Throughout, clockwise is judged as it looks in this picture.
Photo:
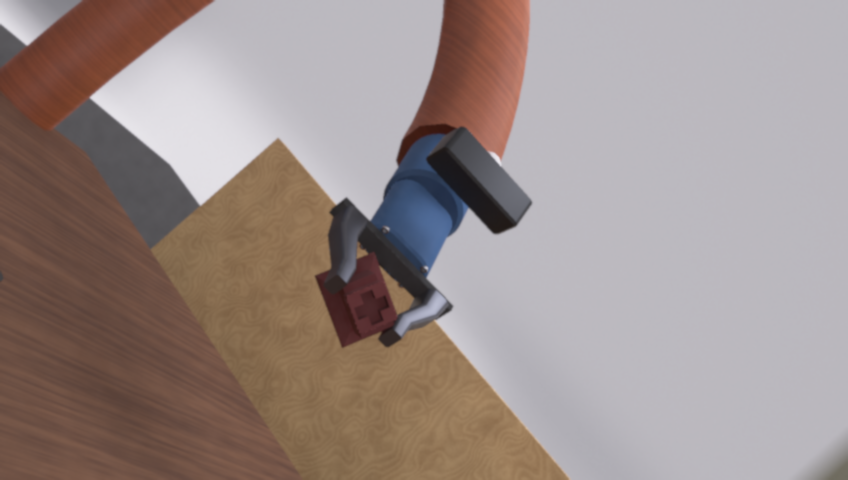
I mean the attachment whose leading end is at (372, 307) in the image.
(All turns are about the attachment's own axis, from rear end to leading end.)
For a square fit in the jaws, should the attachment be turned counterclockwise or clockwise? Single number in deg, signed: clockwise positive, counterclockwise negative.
-24
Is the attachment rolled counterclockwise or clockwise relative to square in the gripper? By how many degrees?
24 degrees clockwise
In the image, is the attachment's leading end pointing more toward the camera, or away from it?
toward
